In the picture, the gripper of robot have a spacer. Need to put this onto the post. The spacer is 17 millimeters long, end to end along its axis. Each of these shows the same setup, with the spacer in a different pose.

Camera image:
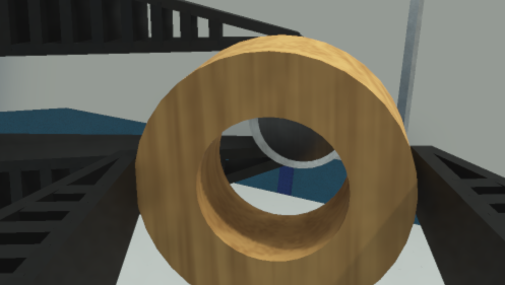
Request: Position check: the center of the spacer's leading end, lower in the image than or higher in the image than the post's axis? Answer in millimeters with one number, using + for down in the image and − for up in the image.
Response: +6.1
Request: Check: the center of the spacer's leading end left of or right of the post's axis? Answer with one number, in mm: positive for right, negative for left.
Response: -4.2
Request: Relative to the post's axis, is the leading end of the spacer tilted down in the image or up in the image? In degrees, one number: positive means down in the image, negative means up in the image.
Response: -5

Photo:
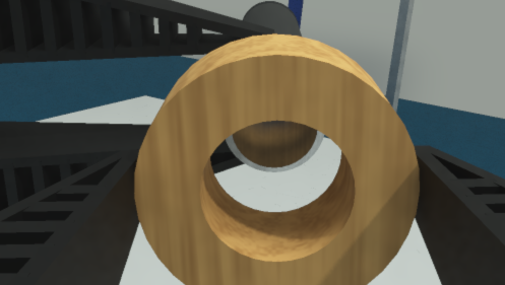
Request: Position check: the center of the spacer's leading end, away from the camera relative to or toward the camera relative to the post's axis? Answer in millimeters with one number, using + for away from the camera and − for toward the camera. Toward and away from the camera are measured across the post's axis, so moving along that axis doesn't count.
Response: 0.0
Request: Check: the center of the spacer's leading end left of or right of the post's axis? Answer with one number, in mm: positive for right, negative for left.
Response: 0.0
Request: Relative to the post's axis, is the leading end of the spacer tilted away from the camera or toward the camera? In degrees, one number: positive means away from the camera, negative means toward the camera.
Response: 0

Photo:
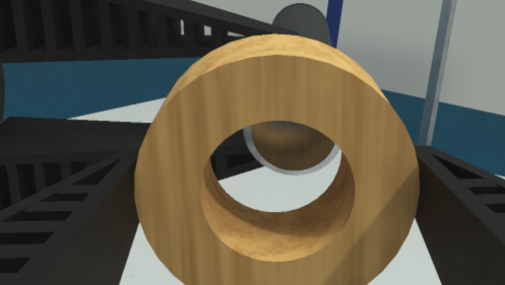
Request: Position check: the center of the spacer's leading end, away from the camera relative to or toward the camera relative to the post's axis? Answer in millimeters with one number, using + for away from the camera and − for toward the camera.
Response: -0.5
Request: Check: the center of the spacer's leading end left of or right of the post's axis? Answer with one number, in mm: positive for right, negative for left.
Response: -3.3

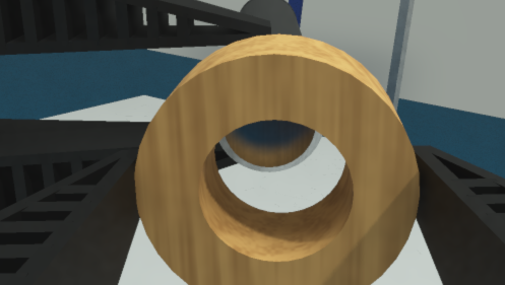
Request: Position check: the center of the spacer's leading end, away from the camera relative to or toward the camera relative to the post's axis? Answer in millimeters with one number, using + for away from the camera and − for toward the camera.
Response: +3.7
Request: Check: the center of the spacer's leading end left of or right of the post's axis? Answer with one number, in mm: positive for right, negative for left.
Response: +1.8
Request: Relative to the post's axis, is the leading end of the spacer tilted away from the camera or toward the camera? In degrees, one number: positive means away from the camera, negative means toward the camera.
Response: +1

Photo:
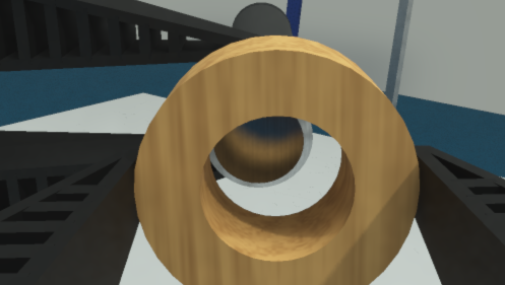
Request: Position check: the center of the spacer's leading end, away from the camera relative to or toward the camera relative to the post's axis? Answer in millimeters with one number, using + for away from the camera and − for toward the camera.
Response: -0.2
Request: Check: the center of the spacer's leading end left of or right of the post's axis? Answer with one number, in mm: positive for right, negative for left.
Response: +3.4
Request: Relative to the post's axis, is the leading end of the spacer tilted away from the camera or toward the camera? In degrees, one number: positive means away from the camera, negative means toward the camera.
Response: +4

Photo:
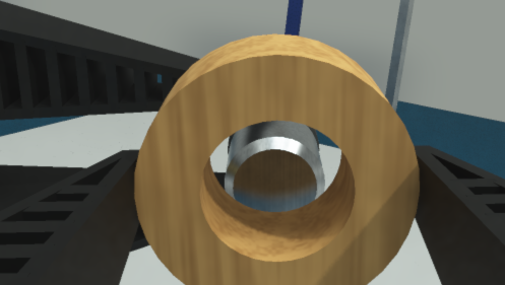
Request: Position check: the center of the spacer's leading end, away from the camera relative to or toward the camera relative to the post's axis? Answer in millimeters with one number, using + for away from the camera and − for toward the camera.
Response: -13.9
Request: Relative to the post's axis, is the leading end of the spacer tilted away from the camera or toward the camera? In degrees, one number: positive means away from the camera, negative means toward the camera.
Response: 0
